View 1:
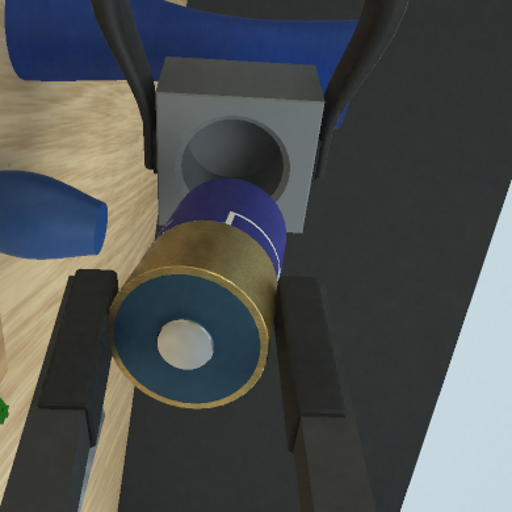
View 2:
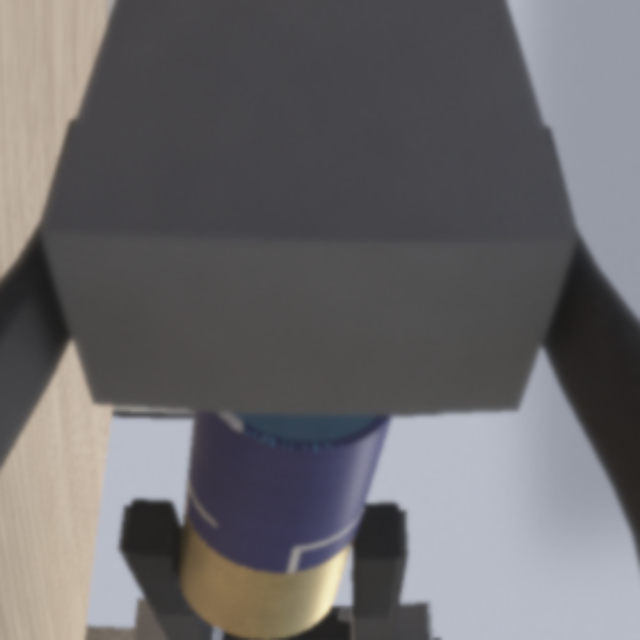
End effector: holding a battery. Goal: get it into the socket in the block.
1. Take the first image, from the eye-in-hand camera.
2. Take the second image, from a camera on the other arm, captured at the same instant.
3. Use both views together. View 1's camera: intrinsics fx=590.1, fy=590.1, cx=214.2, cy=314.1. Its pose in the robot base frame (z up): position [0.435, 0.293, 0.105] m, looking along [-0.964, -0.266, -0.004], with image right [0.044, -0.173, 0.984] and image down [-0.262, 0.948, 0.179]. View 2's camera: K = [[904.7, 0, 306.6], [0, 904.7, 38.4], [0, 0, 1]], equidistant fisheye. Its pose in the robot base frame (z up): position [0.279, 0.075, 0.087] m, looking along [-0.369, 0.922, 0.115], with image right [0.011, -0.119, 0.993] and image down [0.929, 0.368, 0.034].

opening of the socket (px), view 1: [232, 171]
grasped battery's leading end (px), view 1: [228, 234]
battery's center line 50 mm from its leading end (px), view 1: [196, 316]
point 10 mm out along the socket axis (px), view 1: [231, 186]
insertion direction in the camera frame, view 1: [0.04, -0.66, 0.75]
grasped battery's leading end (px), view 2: [299, 374]
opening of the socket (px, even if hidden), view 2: [302, 262]
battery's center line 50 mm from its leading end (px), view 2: [264, 545]
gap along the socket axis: 32.1 mm
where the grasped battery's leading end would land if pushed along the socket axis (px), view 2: [300, 246]
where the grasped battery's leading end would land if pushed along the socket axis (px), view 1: [230, 179]

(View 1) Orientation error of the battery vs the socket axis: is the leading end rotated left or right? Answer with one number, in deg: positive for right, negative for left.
7

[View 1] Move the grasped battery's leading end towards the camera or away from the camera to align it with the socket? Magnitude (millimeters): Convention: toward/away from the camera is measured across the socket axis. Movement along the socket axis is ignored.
towards, 2.8 mm

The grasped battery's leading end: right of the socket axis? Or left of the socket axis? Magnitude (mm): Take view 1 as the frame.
left, 0.3 mm

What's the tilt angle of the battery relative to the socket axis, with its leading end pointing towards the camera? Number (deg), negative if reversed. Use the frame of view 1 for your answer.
-13

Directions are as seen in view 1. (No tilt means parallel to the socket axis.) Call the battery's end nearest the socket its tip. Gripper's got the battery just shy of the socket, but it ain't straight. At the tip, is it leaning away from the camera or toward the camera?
Away
